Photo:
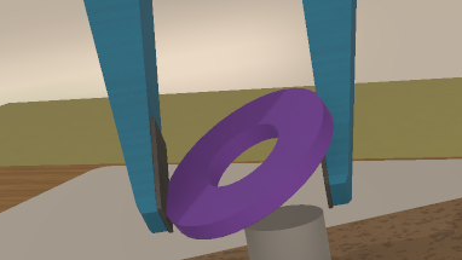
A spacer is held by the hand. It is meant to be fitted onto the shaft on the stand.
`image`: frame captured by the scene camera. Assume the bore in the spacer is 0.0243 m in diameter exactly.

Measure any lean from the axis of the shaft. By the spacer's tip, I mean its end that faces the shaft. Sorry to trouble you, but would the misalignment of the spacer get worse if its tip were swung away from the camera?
Yes

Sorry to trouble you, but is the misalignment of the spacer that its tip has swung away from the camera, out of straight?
Yes

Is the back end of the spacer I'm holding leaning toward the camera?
Yes.

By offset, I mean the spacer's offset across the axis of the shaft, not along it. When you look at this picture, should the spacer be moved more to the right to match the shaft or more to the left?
right

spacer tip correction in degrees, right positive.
-25.5

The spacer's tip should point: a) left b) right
a
